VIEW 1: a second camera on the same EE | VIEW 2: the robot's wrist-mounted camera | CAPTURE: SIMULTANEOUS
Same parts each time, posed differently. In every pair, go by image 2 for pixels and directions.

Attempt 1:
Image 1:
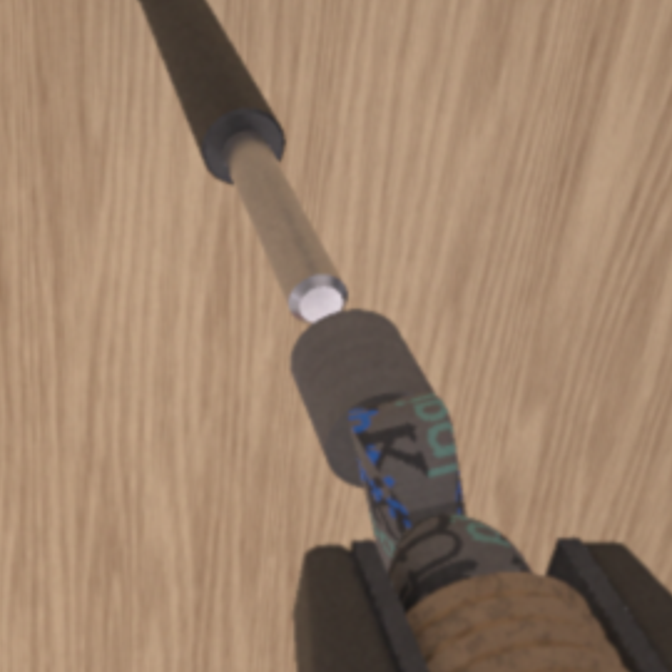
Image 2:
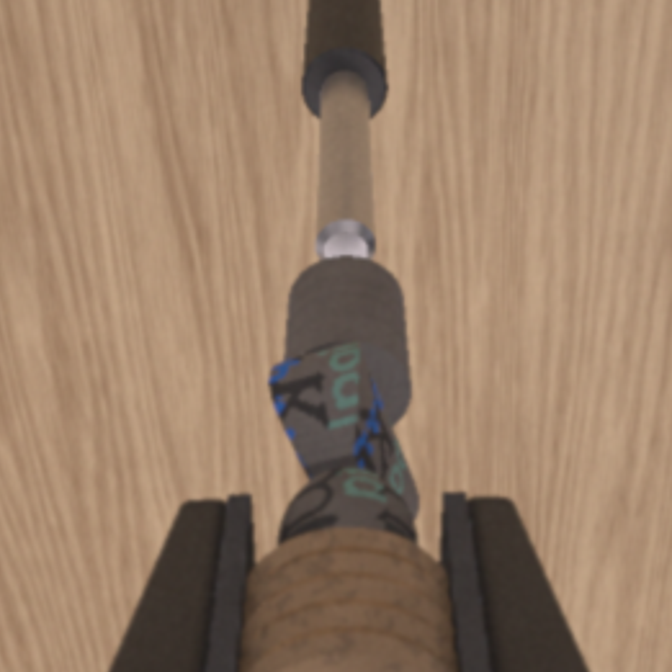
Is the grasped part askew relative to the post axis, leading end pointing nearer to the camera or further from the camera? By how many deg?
0°
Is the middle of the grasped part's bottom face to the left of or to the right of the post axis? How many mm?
0.0 mm
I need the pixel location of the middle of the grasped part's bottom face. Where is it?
(346,302)

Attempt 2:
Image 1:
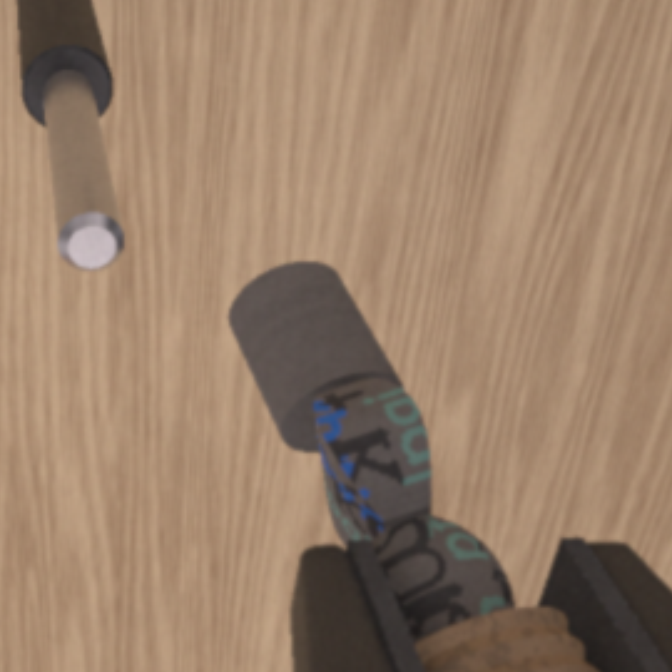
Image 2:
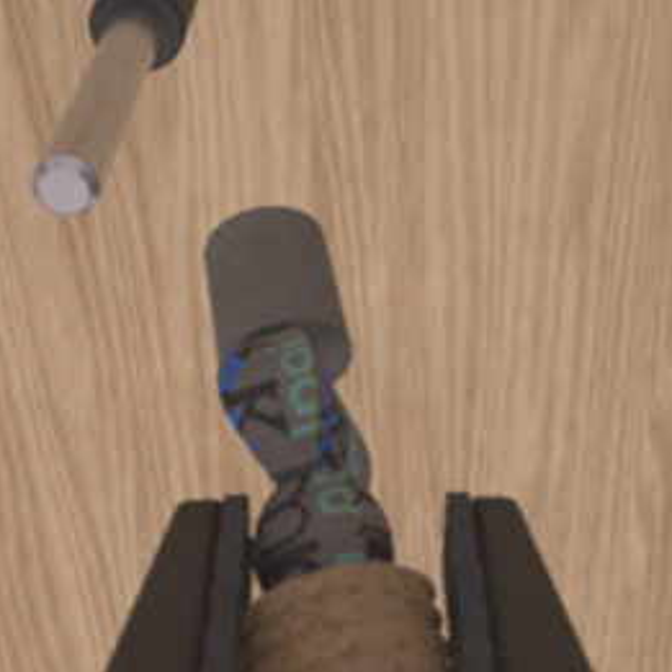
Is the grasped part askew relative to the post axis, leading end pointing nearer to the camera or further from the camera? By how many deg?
Nearer, 11°
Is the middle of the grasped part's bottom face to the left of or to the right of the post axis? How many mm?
Right, 21.6 mm
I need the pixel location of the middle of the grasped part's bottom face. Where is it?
(264,247)

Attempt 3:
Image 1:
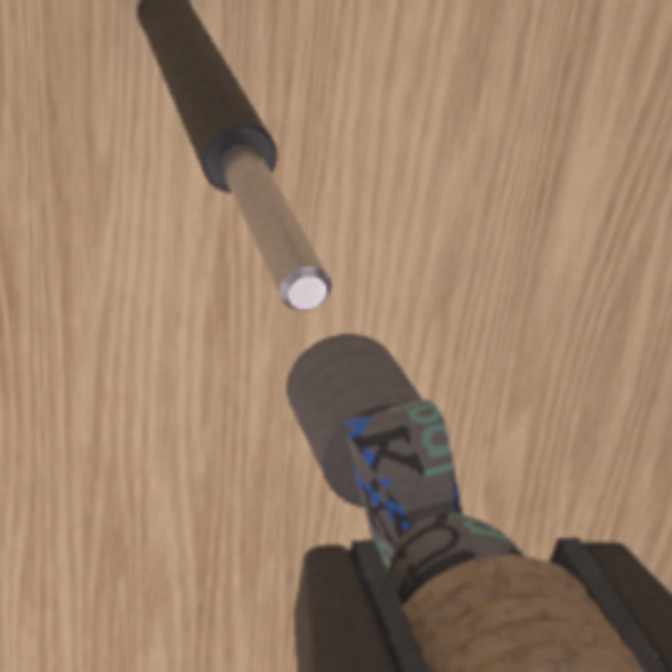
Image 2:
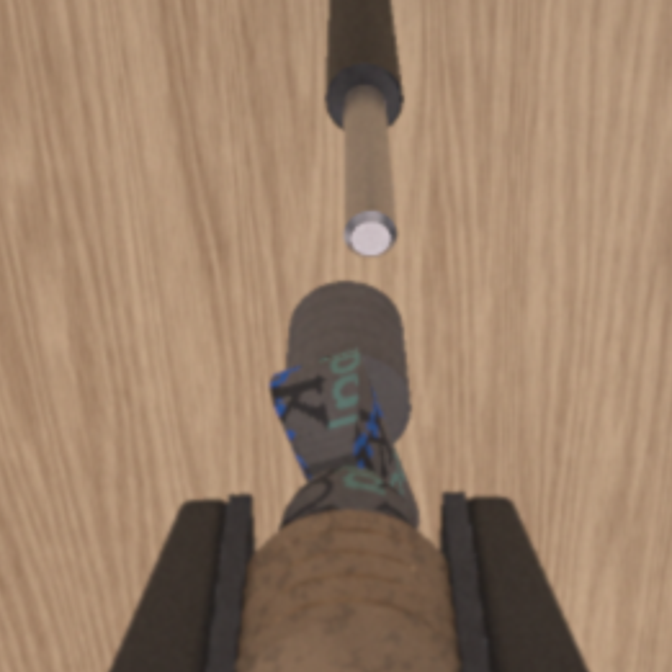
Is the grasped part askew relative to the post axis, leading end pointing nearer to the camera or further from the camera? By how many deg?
Further, 5°
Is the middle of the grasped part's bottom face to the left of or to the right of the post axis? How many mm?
Left, 3.3 mm
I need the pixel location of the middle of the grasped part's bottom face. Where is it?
(346,330)
